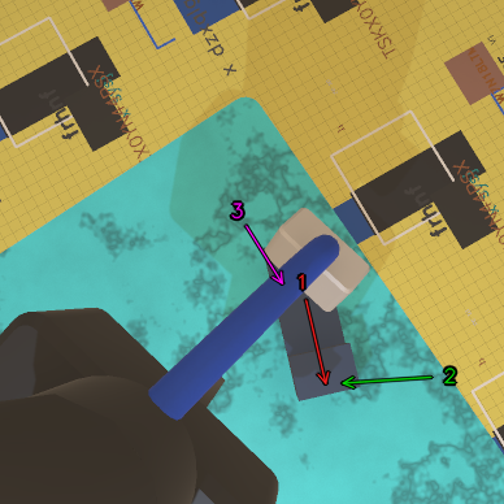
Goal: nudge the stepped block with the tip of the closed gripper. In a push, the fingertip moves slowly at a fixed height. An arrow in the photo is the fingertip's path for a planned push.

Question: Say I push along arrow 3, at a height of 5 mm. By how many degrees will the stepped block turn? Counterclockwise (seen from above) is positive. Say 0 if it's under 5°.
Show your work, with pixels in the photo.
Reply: The push goes from (246, 225) to (282, 283).
In the photo, it goes mostly down.
The center of mass is at (312, 332).
The push's line passes through the center of mass.
Pushing down, through the center of mass, slides it with almost no turn.
Answer: 0
